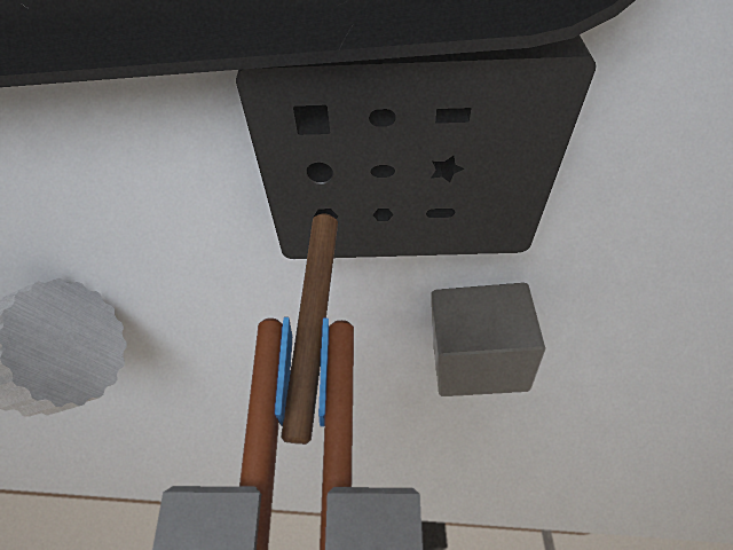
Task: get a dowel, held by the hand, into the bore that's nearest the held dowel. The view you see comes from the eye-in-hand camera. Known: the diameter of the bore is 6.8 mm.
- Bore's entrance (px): (319,173)
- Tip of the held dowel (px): (325,218)
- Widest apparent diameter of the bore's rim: 26 px
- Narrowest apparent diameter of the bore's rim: 20 px
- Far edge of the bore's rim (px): (319,183)
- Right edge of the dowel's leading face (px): (334,219)
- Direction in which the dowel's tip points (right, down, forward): [0.08, -0.91, 0.40]
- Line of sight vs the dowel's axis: 60 degrees
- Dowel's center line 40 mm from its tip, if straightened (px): (316,379)
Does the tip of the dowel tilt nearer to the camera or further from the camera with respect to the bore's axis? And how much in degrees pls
Nearer, 14 degrees
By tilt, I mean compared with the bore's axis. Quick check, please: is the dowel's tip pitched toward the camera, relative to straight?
Yes
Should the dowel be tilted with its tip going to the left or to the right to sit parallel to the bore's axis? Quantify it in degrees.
Left, 4 degrees
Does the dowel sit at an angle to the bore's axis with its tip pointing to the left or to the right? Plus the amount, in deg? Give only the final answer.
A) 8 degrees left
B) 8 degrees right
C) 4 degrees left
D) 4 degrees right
D
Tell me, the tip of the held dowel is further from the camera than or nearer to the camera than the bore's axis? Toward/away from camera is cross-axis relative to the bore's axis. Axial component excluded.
Nearer
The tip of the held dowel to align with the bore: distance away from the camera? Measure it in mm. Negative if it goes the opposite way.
+5
